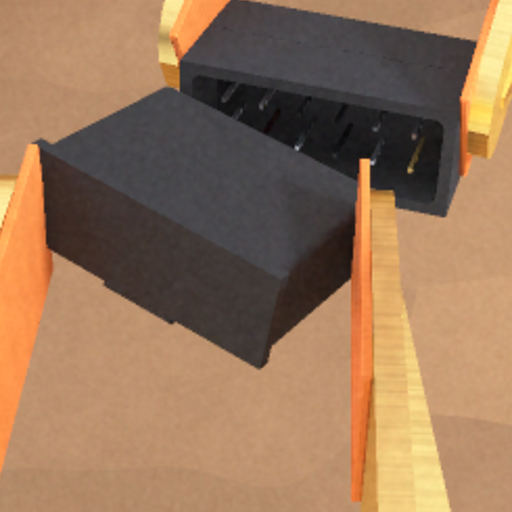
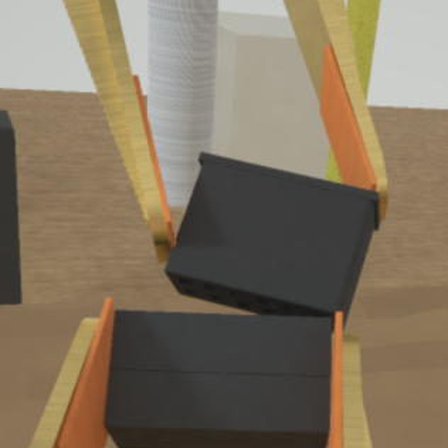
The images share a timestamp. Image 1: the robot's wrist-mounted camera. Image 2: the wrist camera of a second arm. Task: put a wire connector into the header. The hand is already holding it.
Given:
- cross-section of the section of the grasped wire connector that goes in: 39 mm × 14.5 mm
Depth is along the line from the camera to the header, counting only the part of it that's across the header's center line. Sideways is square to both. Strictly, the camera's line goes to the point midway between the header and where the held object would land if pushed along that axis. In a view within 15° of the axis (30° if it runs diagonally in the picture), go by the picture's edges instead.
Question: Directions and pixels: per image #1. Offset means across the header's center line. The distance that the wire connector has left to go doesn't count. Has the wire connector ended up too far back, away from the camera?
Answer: Yes

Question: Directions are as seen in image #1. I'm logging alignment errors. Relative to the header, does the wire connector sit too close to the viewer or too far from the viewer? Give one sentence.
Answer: It sits too far from the viewer.

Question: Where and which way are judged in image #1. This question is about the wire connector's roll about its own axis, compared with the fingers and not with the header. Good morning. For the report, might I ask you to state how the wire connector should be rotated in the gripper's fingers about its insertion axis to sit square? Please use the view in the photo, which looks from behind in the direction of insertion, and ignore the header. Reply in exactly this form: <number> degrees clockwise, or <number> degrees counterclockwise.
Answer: 11 degrees counterclockwise

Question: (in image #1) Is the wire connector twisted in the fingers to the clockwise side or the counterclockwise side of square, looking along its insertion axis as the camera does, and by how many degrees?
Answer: the clockwise side, 11 degrees

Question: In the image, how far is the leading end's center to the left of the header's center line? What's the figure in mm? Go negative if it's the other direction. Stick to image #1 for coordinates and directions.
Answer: 3.9

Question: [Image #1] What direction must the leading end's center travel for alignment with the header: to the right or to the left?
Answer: right

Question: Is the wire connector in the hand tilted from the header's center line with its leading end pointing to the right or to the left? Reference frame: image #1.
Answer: right

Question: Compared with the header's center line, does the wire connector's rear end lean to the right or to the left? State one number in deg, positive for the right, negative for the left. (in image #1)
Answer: -16

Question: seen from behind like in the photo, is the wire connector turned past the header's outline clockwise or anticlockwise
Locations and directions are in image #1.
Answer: clockwise

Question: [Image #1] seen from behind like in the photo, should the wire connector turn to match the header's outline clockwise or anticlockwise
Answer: anticlockwise
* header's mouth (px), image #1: (313, 139)
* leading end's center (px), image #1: (261, 177)
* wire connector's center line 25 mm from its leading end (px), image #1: (160, 244)
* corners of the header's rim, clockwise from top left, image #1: (191, 73), (445, 122), (434, 205), (192, 156)
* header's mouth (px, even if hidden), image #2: (225, 331)
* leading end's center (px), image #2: (254, 303)
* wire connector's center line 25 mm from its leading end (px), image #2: (288, 201)
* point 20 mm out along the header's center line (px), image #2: (230, 245)
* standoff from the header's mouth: 7.9 mm
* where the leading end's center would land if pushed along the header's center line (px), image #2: (253, 337)
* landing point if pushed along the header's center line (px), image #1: (277, 151)
